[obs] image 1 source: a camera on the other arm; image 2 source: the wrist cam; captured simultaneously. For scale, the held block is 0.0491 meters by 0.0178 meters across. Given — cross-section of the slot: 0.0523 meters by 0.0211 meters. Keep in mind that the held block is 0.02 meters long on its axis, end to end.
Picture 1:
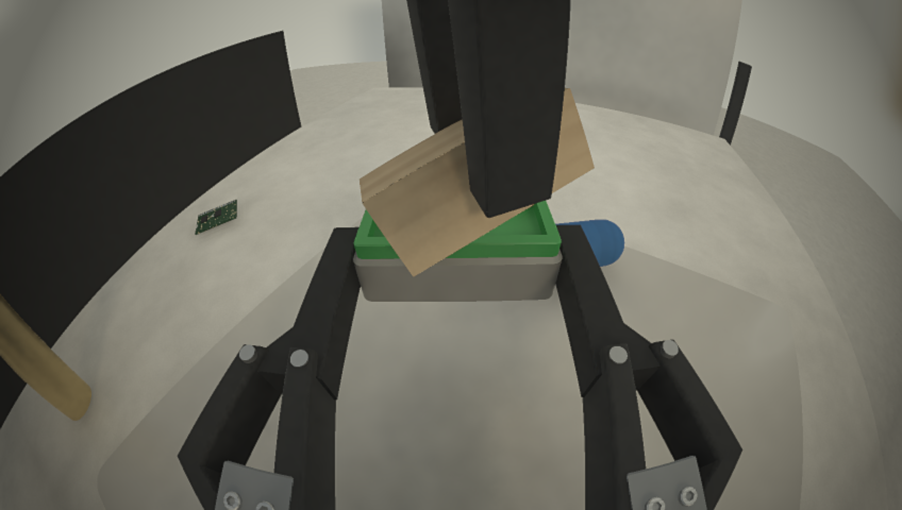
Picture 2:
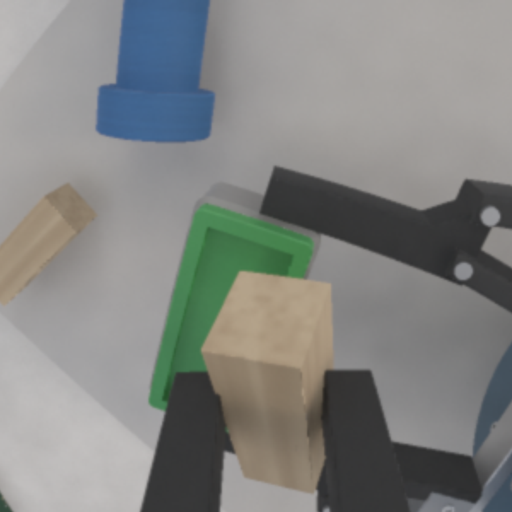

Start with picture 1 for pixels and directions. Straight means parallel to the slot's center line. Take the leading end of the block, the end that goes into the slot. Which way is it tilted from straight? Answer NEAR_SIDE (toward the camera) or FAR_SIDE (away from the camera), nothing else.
NEAR_SIDE
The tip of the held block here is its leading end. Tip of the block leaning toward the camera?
Yes
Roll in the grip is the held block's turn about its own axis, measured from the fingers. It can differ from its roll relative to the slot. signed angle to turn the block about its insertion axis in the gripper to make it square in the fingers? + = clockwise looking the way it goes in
+6°
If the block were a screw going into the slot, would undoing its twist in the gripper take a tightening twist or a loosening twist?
It would take a tightening twist of 6 degrees.
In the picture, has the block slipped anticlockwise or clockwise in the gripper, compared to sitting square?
anticlockwise
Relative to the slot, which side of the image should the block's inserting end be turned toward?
Left
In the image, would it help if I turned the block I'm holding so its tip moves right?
No
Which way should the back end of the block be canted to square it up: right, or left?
It should be canted right.
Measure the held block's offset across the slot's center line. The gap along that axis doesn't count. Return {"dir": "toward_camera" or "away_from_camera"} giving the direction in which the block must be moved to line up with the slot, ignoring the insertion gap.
{"dir": "away_from_camera"}
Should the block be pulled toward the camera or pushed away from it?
pushed
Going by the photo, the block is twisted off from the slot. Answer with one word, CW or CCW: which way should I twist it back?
CW
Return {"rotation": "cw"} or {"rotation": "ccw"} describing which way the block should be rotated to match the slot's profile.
{"rotation": "cw"}
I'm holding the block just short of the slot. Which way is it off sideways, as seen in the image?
Right.
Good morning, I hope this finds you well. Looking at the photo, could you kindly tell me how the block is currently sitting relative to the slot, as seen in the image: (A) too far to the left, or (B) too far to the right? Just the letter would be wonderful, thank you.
B
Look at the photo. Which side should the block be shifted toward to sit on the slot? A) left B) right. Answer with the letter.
A
